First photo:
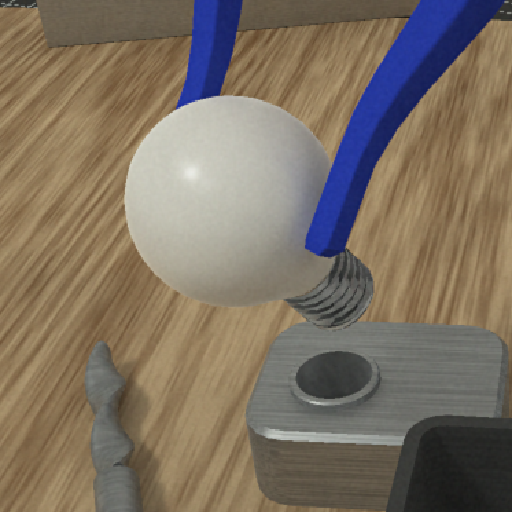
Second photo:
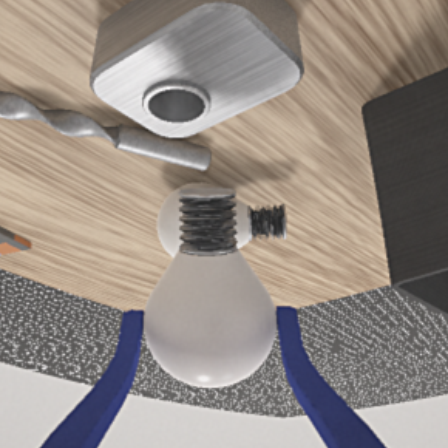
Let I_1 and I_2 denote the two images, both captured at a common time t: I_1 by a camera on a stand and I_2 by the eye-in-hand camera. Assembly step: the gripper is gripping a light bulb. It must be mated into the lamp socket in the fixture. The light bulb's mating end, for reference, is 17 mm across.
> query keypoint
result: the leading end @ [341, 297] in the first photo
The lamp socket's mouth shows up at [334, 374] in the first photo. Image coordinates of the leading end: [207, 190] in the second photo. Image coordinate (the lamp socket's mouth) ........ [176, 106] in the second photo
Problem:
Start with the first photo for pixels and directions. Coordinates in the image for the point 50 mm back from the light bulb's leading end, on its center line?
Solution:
[199, 172]
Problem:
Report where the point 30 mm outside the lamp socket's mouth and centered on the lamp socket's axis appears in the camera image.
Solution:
[320, 265]
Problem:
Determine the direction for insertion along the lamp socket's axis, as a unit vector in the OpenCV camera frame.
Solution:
[0.01, 0.81, 0.59]
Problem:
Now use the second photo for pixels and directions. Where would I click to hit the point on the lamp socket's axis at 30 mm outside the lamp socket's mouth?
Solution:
[173, 194]
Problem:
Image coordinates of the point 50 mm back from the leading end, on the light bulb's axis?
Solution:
[210, 355]
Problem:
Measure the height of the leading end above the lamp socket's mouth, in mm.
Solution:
27.5 mm
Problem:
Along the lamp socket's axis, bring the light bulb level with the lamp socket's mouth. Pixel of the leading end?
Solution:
[207, 111]
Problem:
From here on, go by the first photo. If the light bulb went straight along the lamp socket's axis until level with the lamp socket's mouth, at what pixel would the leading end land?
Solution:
[352, 397]
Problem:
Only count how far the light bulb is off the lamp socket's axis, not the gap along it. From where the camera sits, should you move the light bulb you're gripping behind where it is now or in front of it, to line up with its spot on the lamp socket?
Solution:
Behind
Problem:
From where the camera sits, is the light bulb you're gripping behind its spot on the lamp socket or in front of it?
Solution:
In front
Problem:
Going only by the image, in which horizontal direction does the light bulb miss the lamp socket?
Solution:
Rightward
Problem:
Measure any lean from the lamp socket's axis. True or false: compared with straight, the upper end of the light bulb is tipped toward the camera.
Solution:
True
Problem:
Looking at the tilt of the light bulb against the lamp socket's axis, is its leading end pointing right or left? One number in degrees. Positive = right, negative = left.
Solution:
27
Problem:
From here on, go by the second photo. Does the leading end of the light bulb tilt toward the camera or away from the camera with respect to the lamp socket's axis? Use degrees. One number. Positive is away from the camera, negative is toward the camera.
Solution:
-34
